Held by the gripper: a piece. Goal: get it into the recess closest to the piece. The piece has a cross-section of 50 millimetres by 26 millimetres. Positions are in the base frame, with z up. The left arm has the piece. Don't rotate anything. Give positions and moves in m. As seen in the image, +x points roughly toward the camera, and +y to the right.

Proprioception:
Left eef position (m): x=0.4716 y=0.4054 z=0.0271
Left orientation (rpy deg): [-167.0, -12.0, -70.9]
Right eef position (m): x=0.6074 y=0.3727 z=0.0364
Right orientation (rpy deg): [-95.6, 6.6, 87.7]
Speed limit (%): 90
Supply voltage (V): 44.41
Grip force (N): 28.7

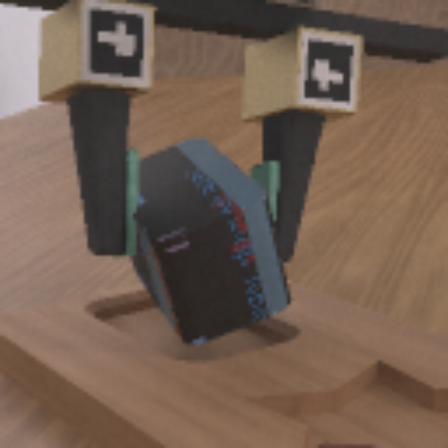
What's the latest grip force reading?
28.7 N
